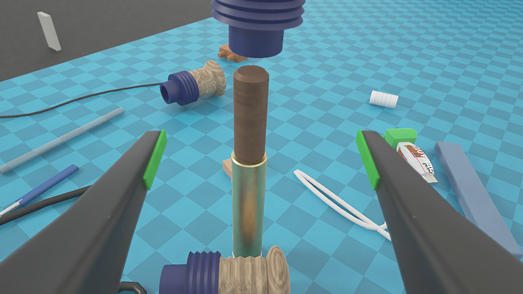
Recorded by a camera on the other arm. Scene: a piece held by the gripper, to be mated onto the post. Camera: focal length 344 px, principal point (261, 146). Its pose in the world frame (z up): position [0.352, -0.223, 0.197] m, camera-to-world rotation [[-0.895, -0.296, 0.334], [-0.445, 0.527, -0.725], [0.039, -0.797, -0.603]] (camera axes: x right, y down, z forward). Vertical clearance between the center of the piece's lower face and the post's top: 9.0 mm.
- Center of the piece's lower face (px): (255, 47)
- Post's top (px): (251, 70)
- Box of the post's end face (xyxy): [237, 65, 265, 76]
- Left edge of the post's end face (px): (237, 70)
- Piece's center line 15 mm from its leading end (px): (257, 13)
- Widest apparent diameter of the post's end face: 28 px
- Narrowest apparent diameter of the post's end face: 12 px
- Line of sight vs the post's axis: 65 degrees
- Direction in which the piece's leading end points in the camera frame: [-0.05, 0.79, 0.61]
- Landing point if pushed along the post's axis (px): (255, 66)

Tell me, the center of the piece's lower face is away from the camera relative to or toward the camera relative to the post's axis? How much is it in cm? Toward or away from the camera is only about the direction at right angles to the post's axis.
Away, 0.49 cm

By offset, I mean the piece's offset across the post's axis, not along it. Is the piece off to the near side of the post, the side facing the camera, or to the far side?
far

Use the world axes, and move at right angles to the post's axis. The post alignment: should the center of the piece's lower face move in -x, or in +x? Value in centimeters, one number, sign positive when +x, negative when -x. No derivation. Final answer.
-0.07

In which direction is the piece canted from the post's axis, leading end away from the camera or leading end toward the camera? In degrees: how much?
0 degrees

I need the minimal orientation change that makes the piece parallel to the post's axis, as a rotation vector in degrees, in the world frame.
[0, 1, 0]

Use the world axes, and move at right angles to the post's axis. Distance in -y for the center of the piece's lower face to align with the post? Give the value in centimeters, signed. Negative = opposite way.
-0.51

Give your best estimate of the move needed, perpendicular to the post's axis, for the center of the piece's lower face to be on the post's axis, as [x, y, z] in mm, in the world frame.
[-0.7, 5.1, 0.0]
